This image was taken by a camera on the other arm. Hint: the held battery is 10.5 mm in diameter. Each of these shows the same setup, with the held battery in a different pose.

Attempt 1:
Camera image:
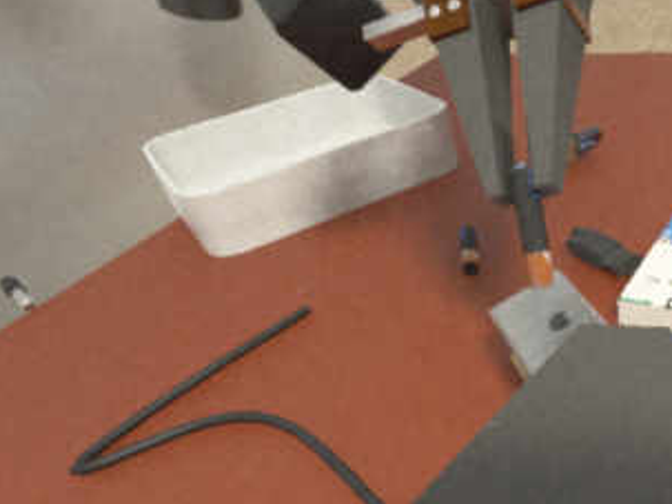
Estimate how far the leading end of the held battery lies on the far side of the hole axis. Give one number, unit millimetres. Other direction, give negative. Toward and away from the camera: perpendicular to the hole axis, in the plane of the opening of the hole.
0.0
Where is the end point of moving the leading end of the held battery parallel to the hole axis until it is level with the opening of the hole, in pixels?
(559, 320)

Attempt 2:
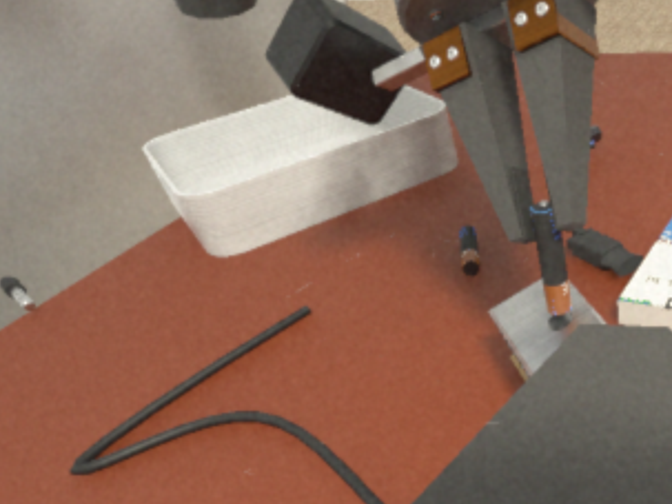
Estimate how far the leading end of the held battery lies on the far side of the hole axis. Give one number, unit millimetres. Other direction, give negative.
4.4
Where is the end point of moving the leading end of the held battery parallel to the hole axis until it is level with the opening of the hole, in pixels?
(561, 312)

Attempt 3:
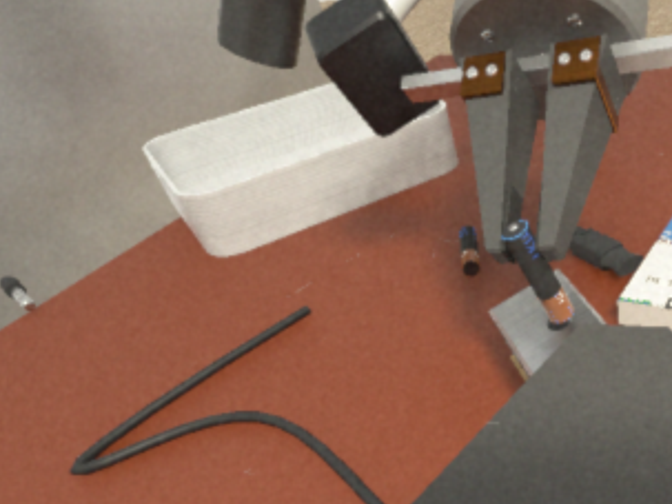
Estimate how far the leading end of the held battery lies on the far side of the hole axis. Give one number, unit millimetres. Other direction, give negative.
-1.1
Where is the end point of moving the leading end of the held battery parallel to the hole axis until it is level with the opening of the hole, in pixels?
(564, 320)

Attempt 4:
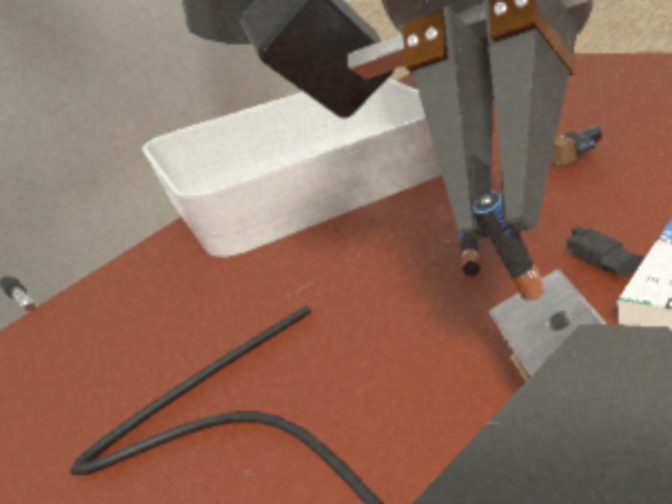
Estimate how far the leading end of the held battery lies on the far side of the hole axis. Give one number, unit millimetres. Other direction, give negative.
2.9
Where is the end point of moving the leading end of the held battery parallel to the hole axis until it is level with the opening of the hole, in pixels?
(548, 321)

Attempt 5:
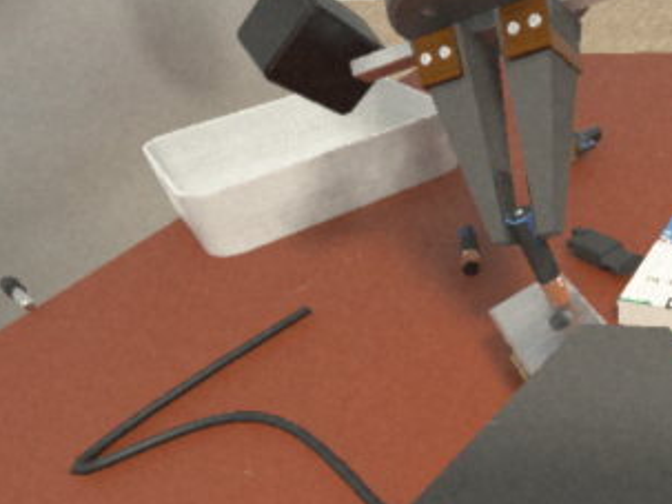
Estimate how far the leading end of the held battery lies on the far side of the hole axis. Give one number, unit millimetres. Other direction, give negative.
12.4
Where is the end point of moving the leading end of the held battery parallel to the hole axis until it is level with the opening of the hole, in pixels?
(560, 300)

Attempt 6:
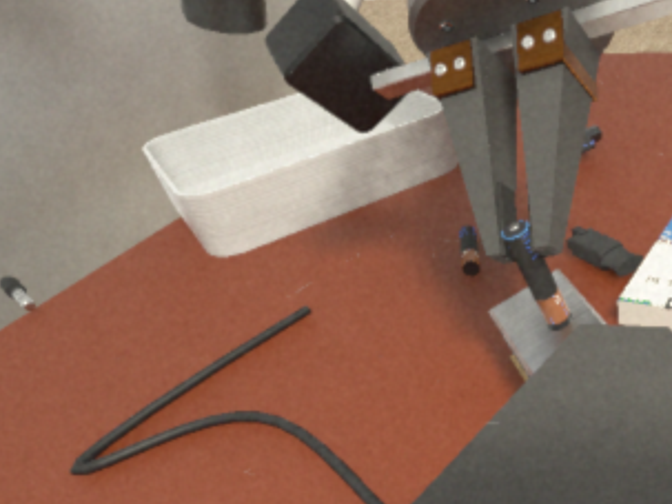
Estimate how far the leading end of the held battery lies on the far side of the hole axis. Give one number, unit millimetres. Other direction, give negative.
0.0
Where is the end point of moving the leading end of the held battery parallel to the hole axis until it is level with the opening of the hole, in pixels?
(559, 320)

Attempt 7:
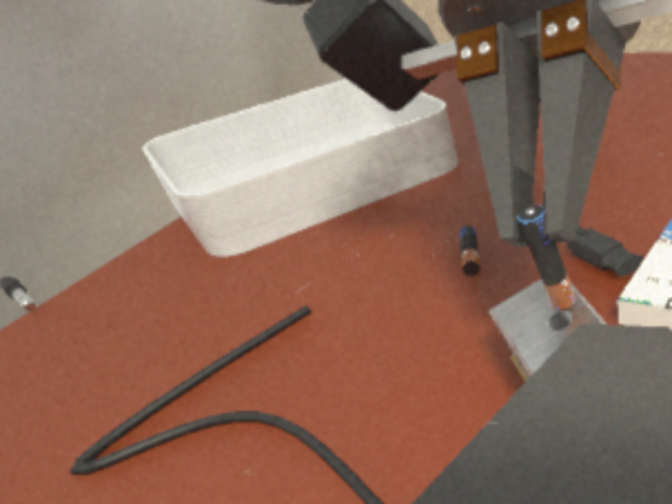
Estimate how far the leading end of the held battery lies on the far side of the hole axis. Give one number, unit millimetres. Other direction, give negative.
8.3
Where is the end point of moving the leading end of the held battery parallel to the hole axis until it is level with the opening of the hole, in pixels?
(564, 304)

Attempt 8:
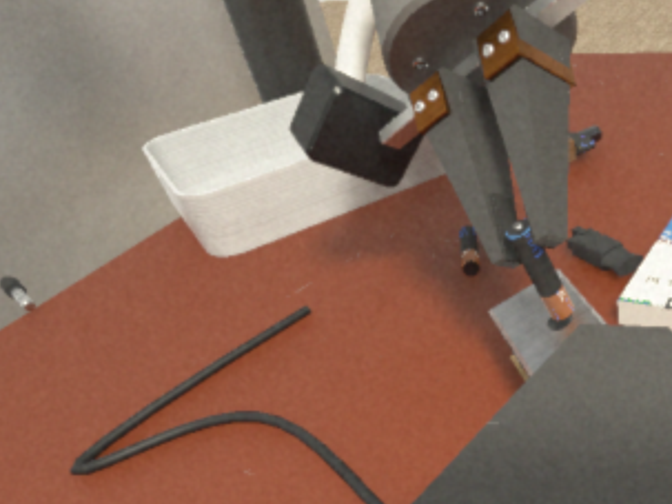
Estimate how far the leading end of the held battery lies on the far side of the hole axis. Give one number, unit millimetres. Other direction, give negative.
4.3
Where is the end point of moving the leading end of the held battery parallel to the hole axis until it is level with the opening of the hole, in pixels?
(562, 312)
